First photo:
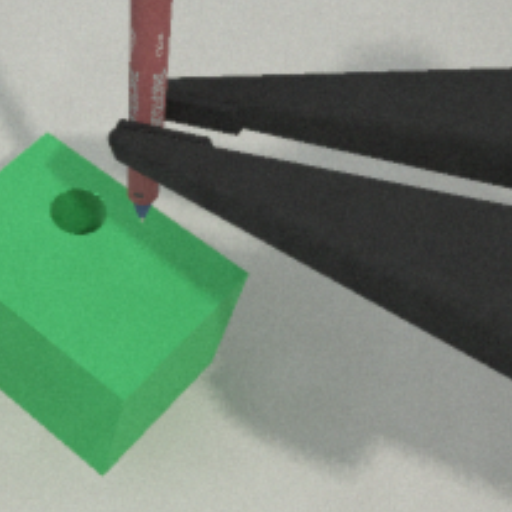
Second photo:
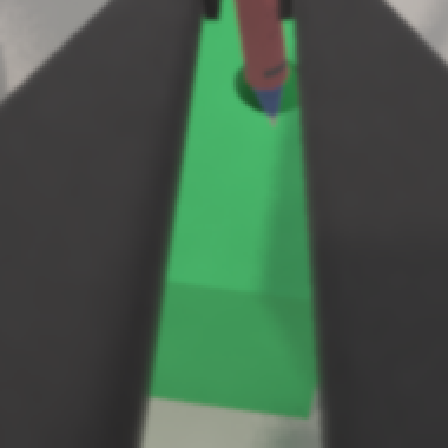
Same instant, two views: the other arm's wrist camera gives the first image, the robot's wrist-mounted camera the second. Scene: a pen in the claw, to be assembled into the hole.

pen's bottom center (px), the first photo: x=141, y=221
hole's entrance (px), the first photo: x=78, y=211
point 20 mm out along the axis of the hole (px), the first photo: x=85, y=163
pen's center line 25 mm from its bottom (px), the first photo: x=144, y=166
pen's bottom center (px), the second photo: x=273, y=124
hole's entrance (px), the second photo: x=271, y=83
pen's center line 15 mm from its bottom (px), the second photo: x=266, y=70
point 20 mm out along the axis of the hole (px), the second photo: x=277, y=18
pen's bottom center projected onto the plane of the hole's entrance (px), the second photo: x=269, y=160
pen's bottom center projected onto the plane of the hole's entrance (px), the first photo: x=135, y=246
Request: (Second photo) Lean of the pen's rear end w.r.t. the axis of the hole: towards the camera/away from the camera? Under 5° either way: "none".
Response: none
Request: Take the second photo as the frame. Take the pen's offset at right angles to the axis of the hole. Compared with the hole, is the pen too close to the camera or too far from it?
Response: Too close
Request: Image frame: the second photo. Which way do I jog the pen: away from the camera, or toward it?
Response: away
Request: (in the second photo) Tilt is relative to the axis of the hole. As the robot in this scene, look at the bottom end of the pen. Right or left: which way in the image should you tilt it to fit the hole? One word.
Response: left
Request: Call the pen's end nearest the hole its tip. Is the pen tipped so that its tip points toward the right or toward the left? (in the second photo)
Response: Its tip points toward the right.
